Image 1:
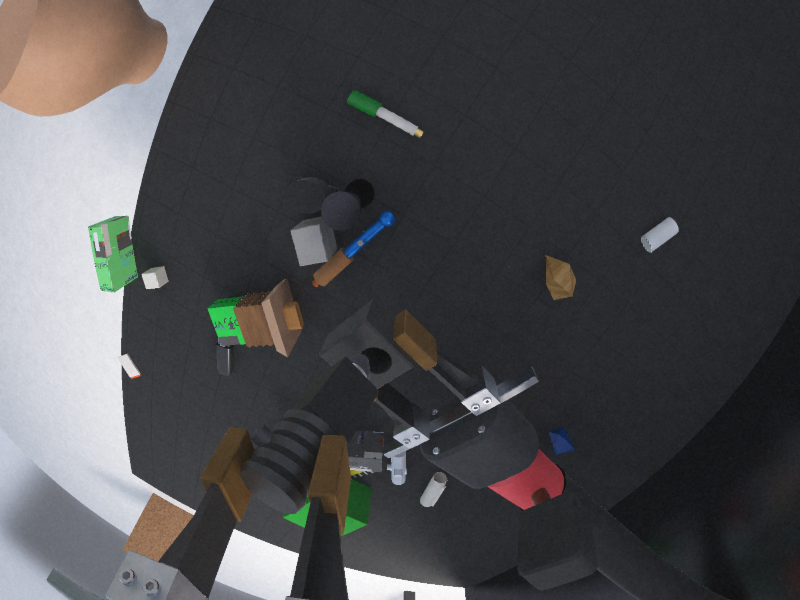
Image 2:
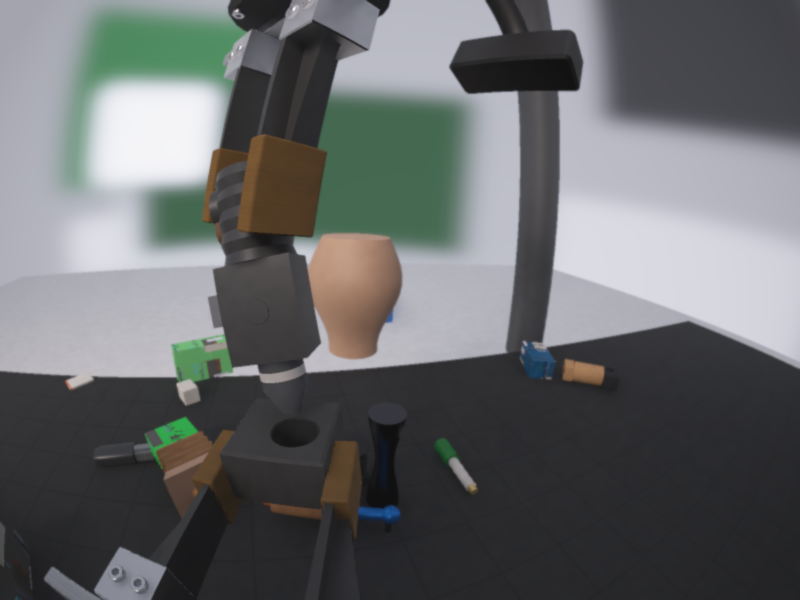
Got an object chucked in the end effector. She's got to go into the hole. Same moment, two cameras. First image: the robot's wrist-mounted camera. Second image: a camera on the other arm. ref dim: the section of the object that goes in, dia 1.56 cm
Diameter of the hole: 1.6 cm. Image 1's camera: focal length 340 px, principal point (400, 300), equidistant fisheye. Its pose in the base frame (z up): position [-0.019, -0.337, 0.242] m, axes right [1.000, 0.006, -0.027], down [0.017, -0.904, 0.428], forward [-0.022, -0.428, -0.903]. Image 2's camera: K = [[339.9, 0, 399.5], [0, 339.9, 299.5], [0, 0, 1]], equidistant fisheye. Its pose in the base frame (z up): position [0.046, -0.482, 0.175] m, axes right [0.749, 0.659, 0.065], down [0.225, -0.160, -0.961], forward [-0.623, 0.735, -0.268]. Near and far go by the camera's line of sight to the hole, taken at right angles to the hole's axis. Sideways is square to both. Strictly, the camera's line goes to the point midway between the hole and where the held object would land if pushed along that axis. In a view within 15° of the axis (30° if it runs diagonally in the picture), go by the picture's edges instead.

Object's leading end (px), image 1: (362, 359)
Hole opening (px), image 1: (375, 360)
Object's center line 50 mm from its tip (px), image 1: (311, 431)
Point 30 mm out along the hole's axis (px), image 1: (365, 402)
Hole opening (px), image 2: (294, 431)
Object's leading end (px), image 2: (292, 410)
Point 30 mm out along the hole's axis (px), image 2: (281, 348)
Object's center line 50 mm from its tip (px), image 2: (261, 264)
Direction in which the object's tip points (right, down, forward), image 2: [0.16, 0.98, 0.09]
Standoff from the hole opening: 4.2 mm
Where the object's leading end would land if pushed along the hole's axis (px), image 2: (294, 420)
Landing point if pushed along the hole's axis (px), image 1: (364, 354)

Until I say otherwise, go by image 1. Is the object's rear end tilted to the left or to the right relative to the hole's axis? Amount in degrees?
Left, 13.1°

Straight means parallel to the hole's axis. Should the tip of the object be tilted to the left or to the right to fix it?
The tip should be tilted to the left.

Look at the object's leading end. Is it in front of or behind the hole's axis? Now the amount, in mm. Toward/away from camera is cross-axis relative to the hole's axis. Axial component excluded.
In front, 2.0 mm

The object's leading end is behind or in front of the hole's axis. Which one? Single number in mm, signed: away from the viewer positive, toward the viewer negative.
-2.0

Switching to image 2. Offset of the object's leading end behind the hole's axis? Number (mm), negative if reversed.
6.5

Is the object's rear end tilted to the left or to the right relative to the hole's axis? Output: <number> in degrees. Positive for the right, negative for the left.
-5.1
